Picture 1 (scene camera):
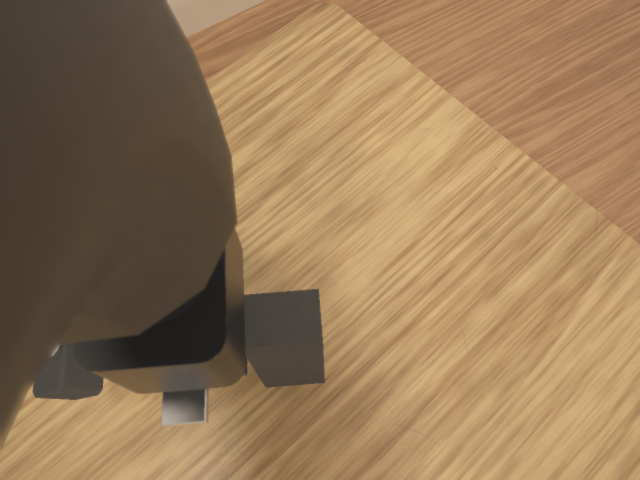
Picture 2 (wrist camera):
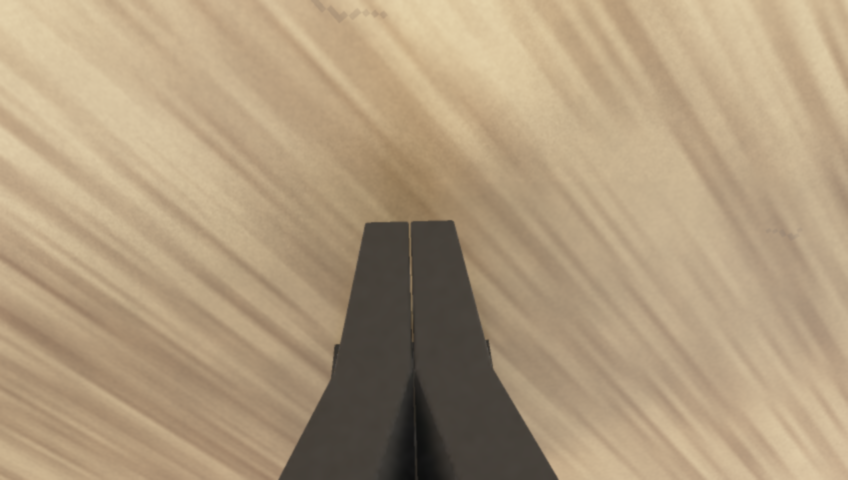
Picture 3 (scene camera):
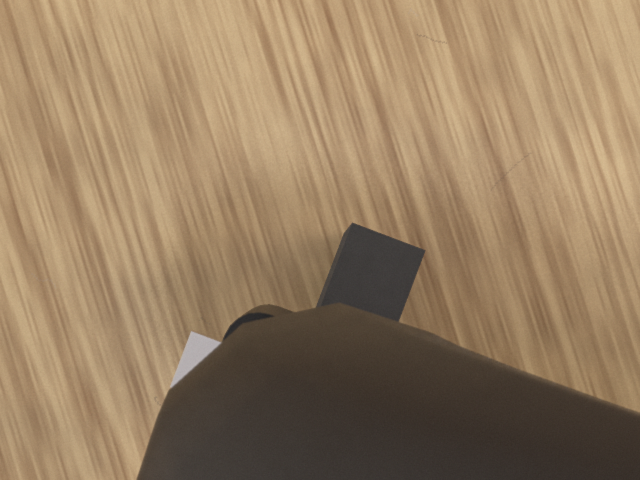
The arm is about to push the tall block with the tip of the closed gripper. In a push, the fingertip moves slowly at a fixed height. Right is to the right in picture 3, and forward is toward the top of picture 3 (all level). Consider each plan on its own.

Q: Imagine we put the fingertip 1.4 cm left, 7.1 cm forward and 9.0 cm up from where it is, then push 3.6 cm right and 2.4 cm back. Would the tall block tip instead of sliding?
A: Yes.

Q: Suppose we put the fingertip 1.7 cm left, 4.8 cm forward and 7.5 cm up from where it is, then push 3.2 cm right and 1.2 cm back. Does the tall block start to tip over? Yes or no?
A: Yes
